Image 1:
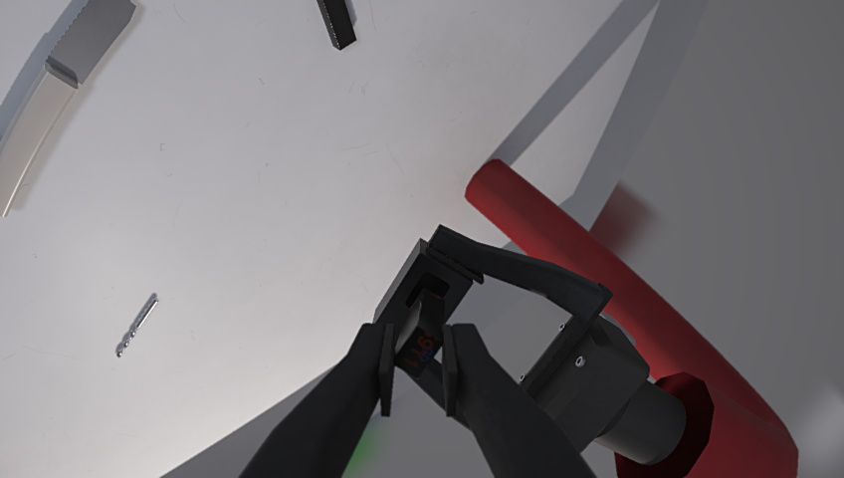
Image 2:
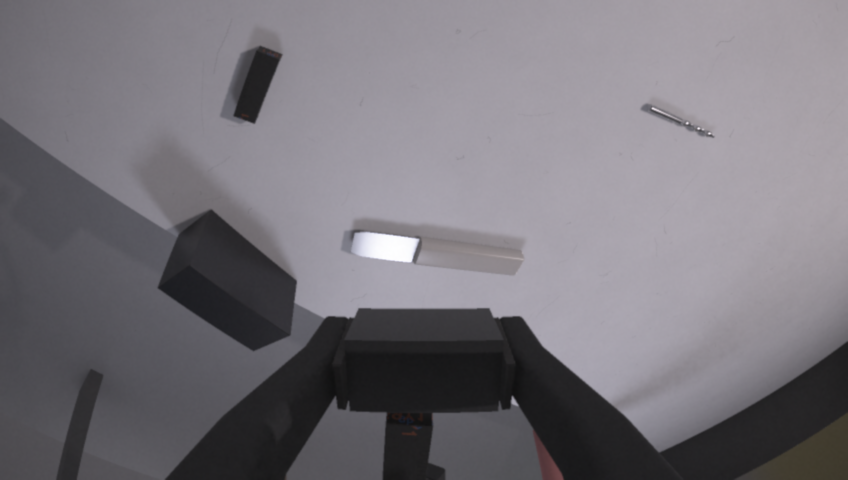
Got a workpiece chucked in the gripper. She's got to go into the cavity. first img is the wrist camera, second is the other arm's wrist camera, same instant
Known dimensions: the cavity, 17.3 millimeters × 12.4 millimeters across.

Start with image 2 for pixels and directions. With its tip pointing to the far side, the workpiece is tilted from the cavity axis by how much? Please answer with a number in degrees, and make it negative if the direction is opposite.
-7
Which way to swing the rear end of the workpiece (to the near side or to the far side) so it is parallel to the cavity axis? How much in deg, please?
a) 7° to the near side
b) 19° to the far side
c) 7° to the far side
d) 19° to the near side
a
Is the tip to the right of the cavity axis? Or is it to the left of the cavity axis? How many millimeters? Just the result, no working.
Right, 2 mm
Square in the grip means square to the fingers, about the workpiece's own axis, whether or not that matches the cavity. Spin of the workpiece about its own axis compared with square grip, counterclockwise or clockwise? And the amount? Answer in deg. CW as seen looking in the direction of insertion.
Clockwise, 32°
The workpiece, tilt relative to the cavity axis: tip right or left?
Right
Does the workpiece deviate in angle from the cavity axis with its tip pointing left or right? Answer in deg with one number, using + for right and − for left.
5
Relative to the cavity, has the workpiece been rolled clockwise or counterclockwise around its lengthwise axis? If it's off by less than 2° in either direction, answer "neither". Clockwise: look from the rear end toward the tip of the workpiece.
neither
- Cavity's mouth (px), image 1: (427,294)
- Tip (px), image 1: (424,308)
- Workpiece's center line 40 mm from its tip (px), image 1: (418,347)
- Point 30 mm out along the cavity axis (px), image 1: (428,329)
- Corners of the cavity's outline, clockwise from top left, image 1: (425,270), (451,285), (429,318), (403,304)
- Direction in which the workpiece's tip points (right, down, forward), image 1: [0.05, -0.13, 0.99]
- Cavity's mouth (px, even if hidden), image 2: (402,389)
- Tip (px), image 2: (409,415)
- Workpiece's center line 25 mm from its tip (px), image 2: (404,469)
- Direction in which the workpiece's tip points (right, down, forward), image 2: [0.09, -0.96, -0.28]
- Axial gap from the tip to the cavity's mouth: 9 mm
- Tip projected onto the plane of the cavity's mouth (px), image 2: (409,389)
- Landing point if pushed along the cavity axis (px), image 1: (424,298)
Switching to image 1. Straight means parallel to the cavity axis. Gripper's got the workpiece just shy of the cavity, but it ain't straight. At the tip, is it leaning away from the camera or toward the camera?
Away
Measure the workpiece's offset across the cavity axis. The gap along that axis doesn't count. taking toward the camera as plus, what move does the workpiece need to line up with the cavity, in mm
+2 mm
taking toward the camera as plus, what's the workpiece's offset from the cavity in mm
-2 mm
